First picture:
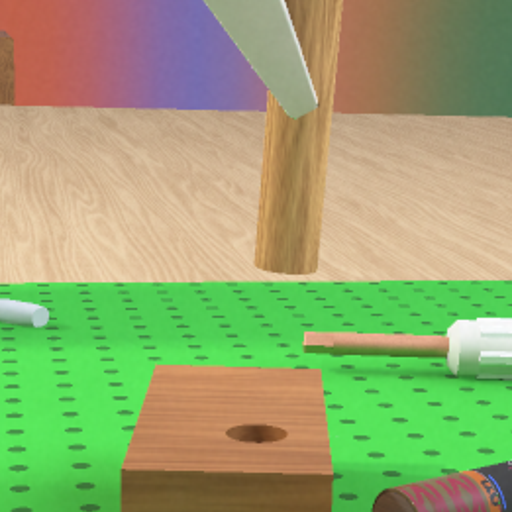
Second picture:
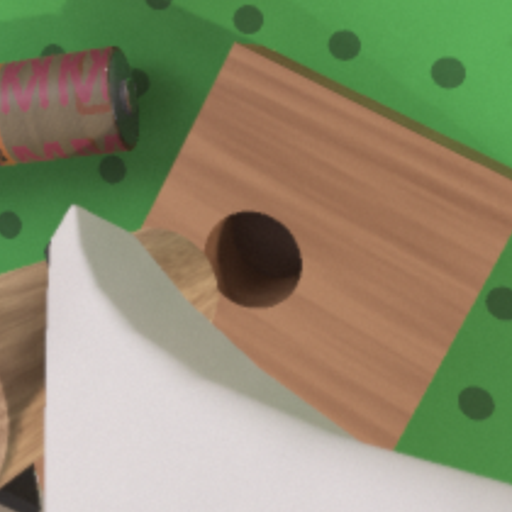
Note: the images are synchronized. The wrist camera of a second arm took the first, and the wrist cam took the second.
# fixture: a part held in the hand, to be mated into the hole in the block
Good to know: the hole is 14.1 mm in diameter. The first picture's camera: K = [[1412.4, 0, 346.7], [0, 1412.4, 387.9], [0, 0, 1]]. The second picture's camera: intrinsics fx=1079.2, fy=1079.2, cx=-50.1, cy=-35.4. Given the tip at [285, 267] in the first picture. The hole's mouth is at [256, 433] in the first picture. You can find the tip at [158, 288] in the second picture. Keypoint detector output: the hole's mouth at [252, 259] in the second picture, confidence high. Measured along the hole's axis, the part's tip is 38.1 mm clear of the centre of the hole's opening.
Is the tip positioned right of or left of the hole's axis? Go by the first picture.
Right
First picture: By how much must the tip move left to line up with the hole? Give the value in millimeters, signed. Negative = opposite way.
5
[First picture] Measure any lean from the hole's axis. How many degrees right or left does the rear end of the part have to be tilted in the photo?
3° left.
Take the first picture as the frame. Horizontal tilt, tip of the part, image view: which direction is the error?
Left
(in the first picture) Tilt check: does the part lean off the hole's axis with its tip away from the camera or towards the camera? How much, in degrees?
1 degree away
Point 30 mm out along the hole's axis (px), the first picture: [260, 303]
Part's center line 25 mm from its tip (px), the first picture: [295, 153]
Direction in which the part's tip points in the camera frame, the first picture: [-0.10, 0.96, 0.28]
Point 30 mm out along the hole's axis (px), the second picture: [212, 300]
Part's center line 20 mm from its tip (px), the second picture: [102, 317]
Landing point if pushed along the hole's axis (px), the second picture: [219, 239]
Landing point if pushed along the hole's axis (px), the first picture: [280, 434]
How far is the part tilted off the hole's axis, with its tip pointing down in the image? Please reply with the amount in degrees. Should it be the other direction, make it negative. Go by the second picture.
2
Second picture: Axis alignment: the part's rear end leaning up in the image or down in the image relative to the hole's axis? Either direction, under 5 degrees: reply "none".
none
